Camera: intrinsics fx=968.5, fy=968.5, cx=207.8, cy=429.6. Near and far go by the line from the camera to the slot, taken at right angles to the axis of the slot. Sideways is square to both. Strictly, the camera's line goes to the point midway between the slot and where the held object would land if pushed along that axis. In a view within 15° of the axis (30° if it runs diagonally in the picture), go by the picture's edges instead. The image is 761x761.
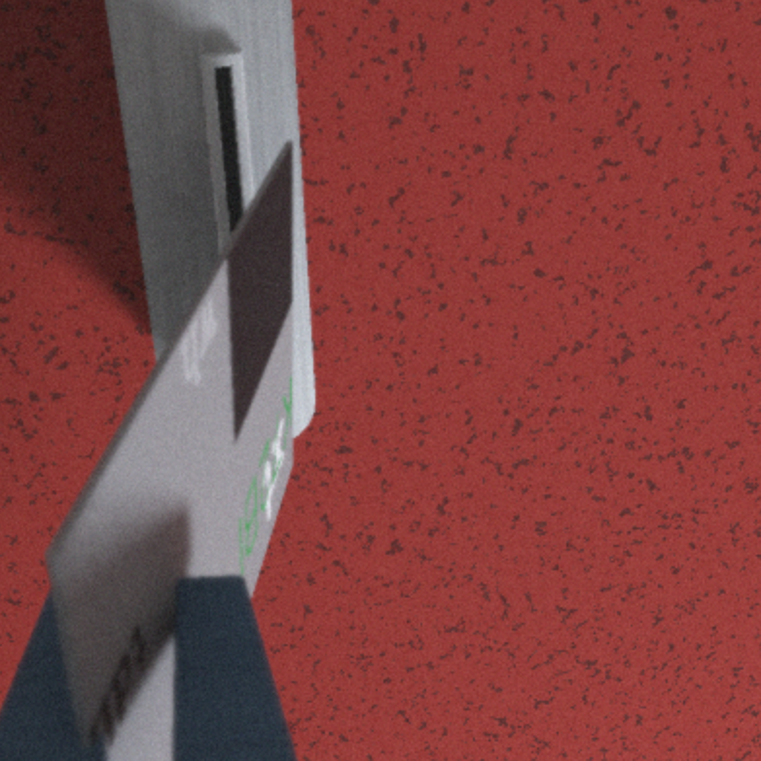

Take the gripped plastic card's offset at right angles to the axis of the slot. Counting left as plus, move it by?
4 mm

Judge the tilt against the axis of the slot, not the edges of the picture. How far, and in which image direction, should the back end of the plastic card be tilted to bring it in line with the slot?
19.6° to the right

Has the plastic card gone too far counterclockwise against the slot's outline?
No

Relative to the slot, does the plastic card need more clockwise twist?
No.

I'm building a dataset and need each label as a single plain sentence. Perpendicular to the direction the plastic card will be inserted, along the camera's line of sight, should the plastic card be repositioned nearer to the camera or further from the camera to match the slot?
It should be repositioned nearer to the camera.

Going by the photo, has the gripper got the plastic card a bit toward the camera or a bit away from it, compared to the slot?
A bit away from the camera, 10 mm.
